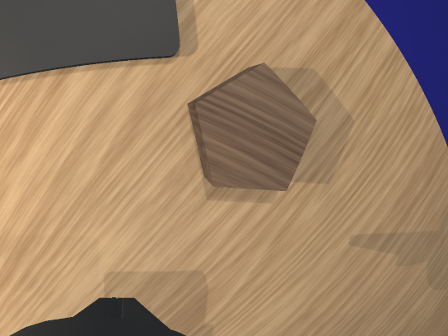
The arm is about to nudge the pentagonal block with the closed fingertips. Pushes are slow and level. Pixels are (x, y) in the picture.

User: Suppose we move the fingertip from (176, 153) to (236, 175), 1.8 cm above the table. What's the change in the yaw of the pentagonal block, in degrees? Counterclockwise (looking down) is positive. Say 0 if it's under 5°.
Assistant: 35

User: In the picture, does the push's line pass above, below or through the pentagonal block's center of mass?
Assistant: Below it

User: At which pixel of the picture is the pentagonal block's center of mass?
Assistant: (251, 131)

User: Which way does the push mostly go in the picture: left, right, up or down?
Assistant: right
